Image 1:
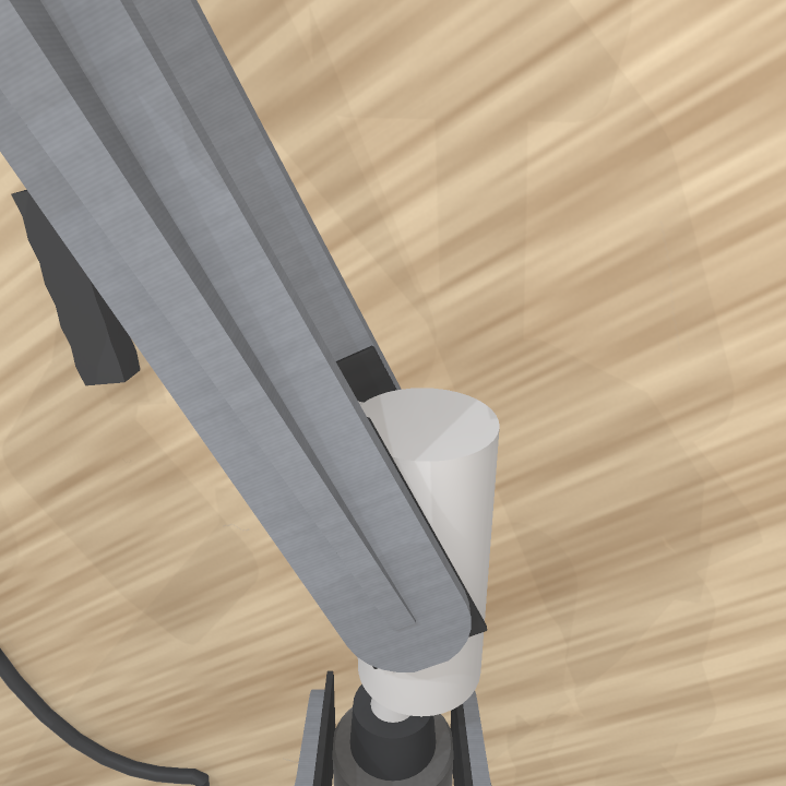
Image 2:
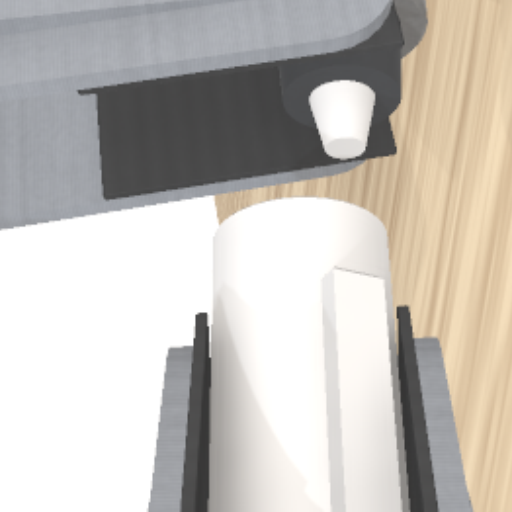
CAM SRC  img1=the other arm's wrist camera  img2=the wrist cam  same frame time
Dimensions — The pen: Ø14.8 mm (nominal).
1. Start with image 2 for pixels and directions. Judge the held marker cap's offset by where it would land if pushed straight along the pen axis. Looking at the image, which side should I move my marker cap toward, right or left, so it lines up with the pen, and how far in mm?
Right, 5 mm

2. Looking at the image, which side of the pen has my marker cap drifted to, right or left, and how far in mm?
Left, 5 mm

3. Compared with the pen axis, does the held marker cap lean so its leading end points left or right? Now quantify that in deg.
0 deg

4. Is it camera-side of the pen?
No.

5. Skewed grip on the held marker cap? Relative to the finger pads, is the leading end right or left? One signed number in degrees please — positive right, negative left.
0
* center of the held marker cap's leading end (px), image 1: (419, 665)
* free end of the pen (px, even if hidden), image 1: (393, 676)
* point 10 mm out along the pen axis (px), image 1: (393, 631)
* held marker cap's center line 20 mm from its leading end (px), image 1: (421, 561)
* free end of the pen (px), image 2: (345, 148)
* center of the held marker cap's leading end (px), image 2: (300, 238)
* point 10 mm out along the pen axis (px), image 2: (350, 234)
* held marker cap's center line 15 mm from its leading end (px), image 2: (304, 382)
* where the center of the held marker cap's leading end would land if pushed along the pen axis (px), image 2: (297, 168)
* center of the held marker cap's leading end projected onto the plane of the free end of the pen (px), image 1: (418, 703)
